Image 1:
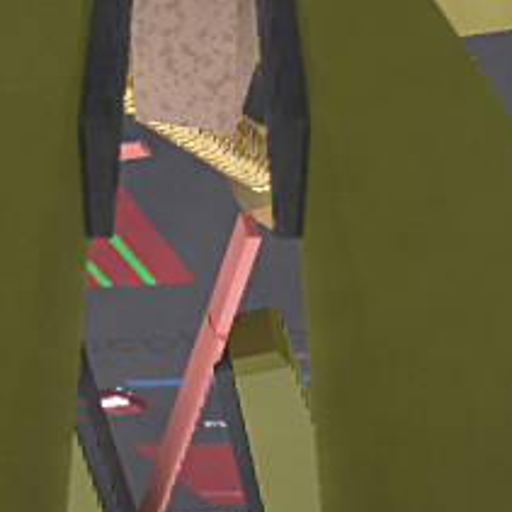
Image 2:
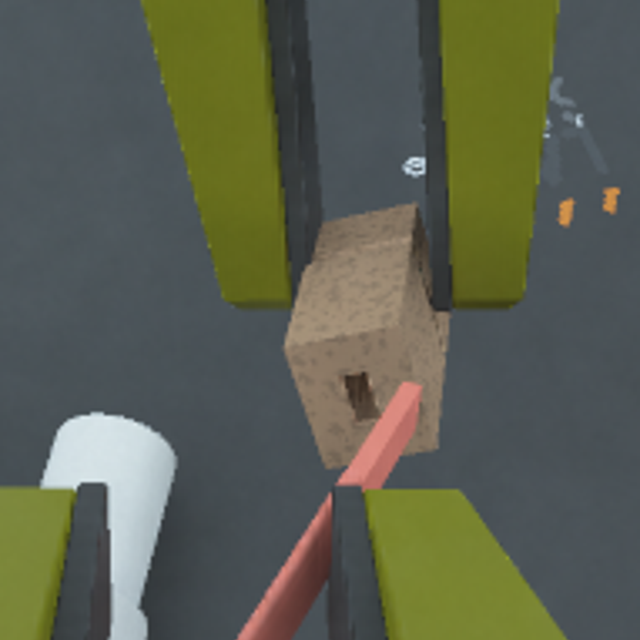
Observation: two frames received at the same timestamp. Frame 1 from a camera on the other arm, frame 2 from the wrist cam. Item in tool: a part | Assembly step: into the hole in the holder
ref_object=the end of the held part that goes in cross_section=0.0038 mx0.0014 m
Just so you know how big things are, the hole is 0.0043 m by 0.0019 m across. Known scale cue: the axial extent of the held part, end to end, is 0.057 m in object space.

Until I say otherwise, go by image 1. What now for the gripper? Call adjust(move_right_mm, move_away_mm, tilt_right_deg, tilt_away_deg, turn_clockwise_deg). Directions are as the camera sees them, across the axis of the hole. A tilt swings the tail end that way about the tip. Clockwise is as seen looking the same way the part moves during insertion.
adjust(-5.2, 6.6, 13, 3, -22)
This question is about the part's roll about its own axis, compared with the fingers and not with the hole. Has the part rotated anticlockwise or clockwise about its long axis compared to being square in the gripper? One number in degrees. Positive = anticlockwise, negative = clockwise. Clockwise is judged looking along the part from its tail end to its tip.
-4
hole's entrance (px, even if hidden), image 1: (197, 89)
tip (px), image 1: (250, 225)
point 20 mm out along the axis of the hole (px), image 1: (198, 239)
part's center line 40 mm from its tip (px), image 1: (165, 469)
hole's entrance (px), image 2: (361, 399)
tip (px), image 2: (410, 404)
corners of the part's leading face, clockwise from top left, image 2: (404, 379), (422, 384), (415, 428), (398, 423)
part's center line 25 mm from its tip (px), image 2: (287, 604)
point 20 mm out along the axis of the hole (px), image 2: (333, 548)
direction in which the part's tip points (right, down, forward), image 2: [0.37, -0.57, 0.74]
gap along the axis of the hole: 11.6 mm
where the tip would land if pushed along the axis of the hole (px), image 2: (420, 326)
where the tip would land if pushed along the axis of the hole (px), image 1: (253, 132)
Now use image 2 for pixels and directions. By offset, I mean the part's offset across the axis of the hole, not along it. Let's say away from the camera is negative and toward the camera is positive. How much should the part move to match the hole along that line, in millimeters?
-7.5 mm
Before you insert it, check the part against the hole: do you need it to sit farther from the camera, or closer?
Farther
